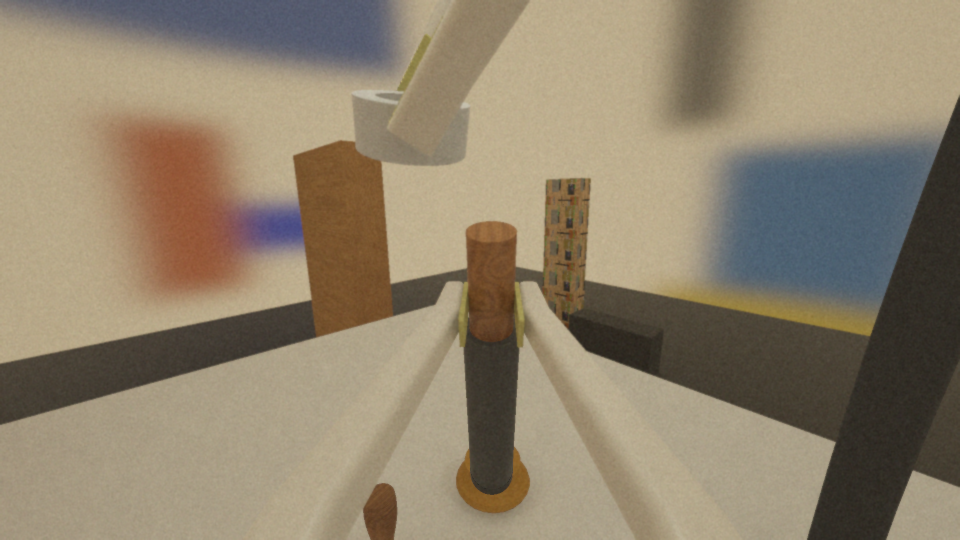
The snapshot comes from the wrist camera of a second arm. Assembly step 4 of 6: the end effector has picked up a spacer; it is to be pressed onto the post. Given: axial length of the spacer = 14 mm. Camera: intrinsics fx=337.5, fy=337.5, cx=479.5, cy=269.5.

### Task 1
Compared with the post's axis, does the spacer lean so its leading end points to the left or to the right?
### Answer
Left

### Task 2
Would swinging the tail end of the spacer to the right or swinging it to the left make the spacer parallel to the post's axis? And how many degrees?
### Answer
7.5° left

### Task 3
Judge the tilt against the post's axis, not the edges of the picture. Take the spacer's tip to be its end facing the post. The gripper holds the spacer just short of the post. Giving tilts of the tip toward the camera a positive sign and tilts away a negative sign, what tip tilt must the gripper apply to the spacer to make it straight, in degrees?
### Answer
+1.7°

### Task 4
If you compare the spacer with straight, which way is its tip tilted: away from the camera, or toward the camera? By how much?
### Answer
Away from the camera, 1.7 degrees

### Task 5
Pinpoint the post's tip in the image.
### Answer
[491, 230]

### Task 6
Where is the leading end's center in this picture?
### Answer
[412, 150]

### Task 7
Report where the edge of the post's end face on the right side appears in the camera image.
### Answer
[516, 229]

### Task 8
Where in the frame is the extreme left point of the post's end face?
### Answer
[465, 232]

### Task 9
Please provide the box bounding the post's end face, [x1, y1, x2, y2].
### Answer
[465, 221, 517, 242]

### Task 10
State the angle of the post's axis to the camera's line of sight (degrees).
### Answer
65.8

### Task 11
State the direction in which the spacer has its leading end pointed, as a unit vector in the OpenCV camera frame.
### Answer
[-0.11, 0.84, 0.53]

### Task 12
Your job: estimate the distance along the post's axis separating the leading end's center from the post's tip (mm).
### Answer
26.7

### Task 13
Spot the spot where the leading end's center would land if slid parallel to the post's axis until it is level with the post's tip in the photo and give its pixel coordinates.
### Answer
[422, 233]

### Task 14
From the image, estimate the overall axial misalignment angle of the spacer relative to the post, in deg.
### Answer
7.7
